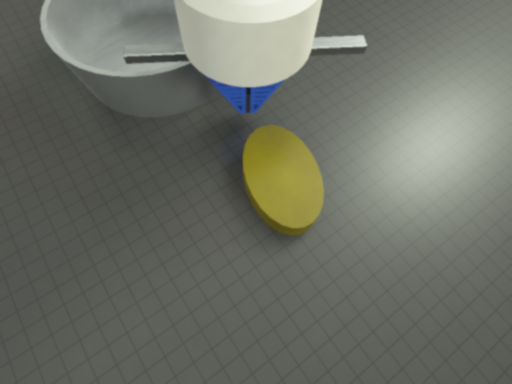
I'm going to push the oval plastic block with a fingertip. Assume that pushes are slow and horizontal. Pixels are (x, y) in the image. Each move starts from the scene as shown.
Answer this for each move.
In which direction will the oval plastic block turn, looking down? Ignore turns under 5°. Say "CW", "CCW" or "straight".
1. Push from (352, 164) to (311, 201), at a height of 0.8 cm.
CW
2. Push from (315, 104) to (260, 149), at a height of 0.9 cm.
CCW
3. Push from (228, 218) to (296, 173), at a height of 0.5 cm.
CCW
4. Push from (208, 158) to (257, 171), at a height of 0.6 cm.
straight
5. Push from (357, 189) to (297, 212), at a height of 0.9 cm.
CW
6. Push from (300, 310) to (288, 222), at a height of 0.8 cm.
straight
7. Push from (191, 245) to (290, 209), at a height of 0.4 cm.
CCW
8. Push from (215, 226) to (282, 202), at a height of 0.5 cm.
CCW
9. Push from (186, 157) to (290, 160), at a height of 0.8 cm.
CW
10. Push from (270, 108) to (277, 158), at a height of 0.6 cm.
straight
